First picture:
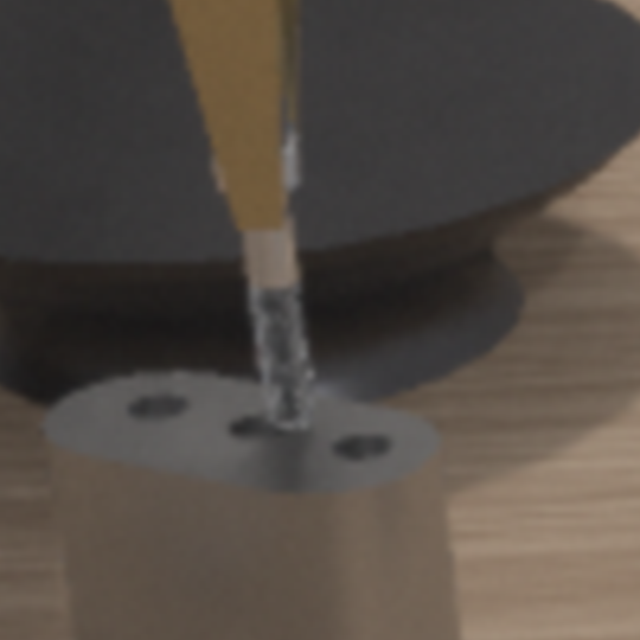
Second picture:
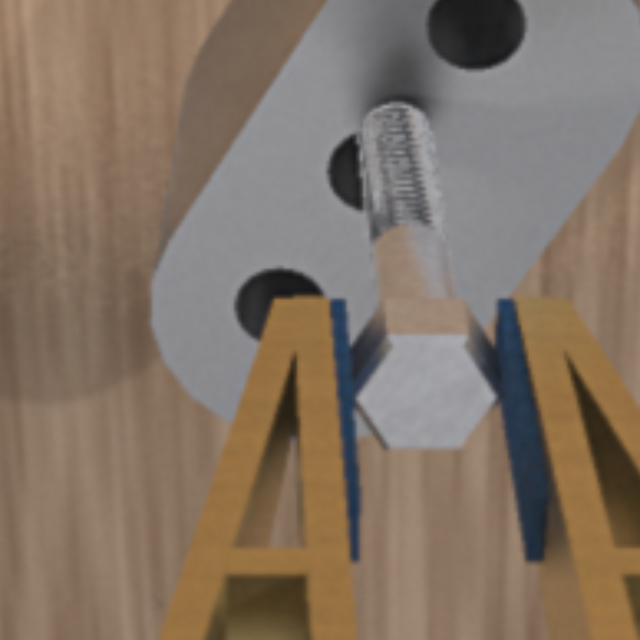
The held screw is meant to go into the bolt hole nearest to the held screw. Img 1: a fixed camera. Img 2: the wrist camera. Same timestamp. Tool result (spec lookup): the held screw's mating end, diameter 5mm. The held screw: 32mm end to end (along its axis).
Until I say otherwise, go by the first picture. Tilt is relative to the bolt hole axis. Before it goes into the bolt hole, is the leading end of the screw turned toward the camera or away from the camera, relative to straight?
away

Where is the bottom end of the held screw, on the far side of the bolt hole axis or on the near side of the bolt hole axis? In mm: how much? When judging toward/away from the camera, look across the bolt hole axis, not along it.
1.8 mm to the near side

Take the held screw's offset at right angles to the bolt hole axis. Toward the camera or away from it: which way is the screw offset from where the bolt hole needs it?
Toward

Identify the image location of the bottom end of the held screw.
[291, 419]

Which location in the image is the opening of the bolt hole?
[259, 426]

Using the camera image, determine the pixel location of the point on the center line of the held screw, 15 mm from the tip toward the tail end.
[274, 289]

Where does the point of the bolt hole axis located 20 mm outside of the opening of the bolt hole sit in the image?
[236, 248]

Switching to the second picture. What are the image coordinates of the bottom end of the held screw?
[395, 134]

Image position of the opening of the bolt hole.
[375, 171]

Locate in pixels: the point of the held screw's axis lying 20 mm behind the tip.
[413, 289]

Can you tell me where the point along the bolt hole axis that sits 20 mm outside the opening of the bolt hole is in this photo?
[370, 327]

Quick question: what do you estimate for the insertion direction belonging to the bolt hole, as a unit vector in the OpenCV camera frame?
[0.06, -0.52, 0.85]

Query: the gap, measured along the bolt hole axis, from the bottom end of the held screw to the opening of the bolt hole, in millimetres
1.3

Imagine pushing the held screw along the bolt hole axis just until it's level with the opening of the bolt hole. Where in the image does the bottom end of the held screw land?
[395, 126]

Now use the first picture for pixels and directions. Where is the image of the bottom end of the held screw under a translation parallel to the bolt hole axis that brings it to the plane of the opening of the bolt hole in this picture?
[293, 430]

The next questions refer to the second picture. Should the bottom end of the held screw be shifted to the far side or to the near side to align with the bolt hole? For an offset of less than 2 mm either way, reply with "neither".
far side

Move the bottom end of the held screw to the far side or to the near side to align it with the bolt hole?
far side

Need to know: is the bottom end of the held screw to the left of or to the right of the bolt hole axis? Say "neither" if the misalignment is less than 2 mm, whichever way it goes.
neither

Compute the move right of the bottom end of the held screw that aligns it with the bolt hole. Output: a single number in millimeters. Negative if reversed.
-1.3

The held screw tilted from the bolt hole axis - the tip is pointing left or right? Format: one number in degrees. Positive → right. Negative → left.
-4

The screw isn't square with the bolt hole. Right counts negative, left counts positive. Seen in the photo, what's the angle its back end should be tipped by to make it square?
4°
